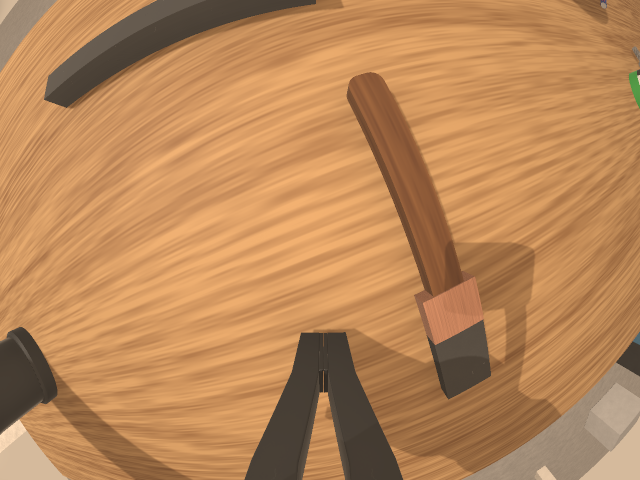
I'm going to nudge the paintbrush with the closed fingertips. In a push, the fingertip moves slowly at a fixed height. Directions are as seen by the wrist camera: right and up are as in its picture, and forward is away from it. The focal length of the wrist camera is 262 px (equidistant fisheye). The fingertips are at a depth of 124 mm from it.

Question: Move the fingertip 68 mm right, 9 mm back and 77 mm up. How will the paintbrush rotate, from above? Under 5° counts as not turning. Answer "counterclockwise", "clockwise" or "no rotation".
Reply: clockwise

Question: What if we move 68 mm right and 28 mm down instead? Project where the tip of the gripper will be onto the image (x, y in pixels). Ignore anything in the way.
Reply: (442, 380)
